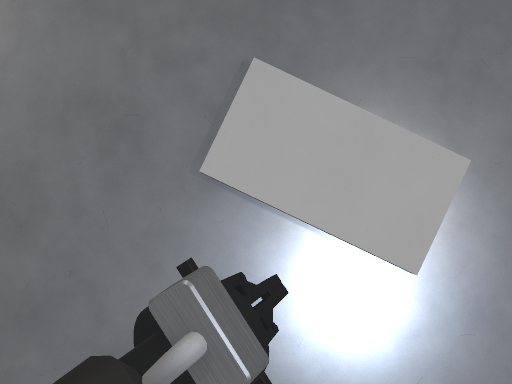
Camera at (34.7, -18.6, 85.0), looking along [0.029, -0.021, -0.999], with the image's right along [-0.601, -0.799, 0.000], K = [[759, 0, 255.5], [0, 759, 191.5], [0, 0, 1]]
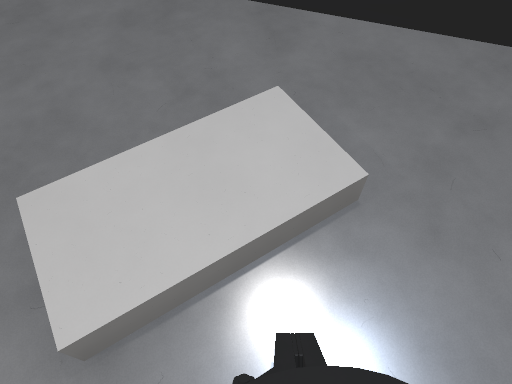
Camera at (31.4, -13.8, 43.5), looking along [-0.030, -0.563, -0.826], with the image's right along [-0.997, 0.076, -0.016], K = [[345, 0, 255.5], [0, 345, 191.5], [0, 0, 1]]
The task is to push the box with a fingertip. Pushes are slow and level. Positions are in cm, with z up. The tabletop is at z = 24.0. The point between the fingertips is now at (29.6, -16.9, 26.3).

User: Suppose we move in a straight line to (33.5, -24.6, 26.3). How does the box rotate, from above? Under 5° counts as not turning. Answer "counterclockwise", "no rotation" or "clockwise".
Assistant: no rotation
